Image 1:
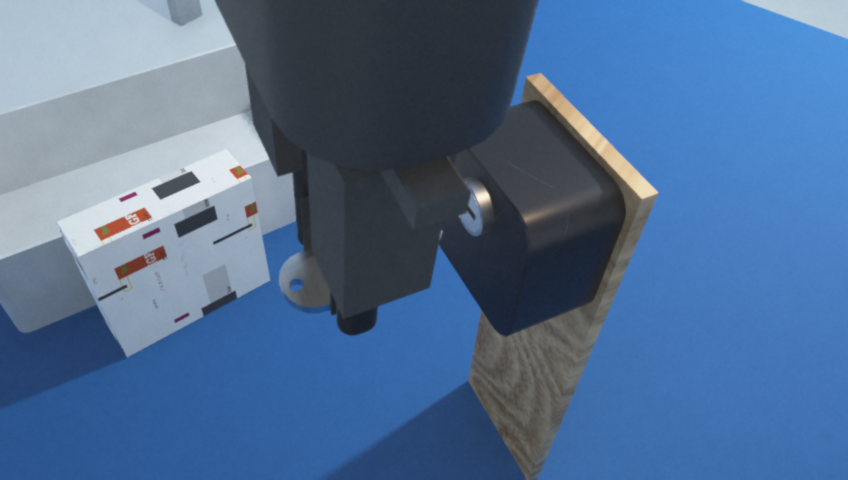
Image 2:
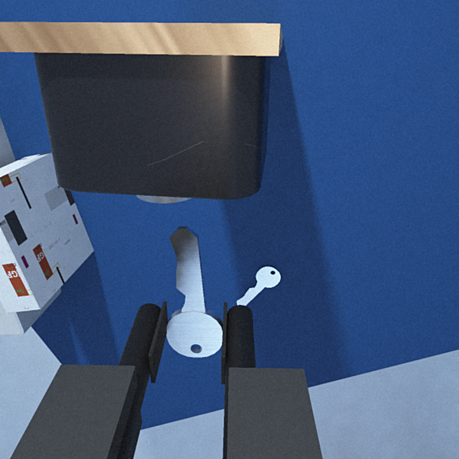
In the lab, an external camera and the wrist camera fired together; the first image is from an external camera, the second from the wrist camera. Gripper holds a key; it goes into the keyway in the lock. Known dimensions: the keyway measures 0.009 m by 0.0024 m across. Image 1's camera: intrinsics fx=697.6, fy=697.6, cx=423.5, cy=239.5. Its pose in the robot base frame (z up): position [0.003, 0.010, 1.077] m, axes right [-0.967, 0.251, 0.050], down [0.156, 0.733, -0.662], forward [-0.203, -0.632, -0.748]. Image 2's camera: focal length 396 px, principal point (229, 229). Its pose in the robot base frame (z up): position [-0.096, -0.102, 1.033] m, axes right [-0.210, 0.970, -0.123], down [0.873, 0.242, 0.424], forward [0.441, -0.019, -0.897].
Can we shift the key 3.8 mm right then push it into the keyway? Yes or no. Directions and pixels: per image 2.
No. That move goes the wrong way. Swing the key's back end 4° left, pivoting on its leading end. Twist it 3° counterclockwise, as seen from its back end. Move the key 3.8 mm left. Then guide it straight in.
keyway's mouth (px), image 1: (468, 208)
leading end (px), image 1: (440, 230)
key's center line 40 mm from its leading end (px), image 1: (311, 281)
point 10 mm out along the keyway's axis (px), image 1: (437, 218)
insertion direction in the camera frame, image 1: [0.90, -0.30, 0.33]
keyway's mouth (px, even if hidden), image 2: (167, 192)
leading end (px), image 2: (182, 227)
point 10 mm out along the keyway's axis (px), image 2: (169, 224)
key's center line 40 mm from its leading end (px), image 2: (195, 335)
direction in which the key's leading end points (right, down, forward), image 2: [-0.06, -0.91, -0.42]
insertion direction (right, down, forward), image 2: [0.01, -0.90, -0.43]
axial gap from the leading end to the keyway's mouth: 11.1 mm
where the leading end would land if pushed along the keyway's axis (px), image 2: (180, 191)
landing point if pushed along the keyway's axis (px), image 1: (473, 218)
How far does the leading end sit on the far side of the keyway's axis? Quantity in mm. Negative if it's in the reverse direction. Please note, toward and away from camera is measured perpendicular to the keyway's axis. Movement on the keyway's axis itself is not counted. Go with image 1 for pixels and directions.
-1.7
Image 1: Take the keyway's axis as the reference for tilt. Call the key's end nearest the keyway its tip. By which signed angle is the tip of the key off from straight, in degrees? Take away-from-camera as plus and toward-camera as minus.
+3°
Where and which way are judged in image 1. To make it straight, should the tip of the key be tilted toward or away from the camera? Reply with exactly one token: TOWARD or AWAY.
TOWARD
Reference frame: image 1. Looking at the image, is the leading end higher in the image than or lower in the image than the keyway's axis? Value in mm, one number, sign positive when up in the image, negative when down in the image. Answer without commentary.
-3.5
